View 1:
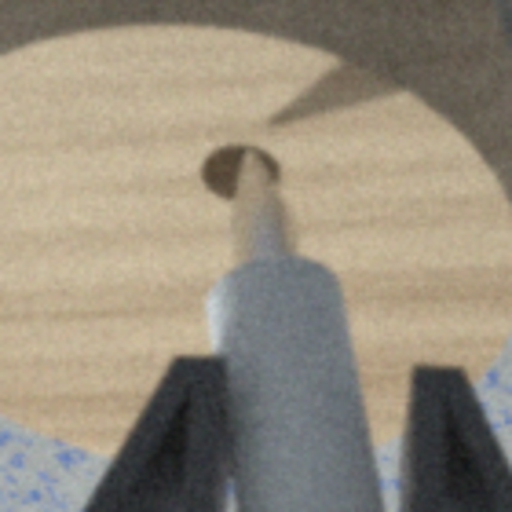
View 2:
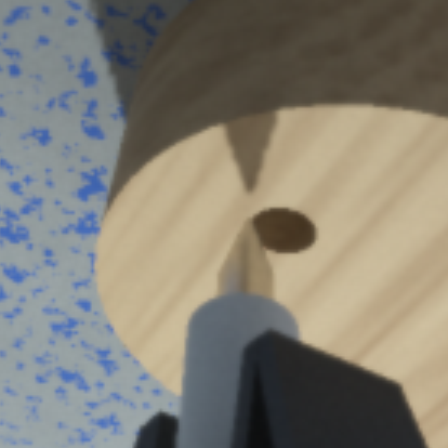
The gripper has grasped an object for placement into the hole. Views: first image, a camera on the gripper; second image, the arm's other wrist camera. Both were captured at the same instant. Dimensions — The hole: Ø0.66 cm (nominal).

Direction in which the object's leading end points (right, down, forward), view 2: [0.02, -0.80, 0.60]
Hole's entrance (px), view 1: x=241, y=174
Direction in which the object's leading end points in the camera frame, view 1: [-0.15, -0.85, 0.51]
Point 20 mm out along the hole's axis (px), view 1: x=226, y=370
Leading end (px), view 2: x=249, y=221
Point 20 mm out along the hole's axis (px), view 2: x=254, y=400
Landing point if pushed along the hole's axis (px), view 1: x=251, y=135
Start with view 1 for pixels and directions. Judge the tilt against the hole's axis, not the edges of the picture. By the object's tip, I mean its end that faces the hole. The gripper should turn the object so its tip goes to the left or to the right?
So the tip goes to the right.
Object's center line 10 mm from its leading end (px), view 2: x=245, y=294
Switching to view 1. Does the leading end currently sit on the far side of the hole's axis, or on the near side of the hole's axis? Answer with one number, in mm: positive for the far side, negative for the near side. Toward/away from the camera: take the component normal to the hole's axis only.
-4.3
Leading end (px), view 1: x=249, y=152
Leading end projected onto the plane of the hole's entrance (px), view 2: x=251, y=206
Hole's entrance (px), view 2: x=283, y=231
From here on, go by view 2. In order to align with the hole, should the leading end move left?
No
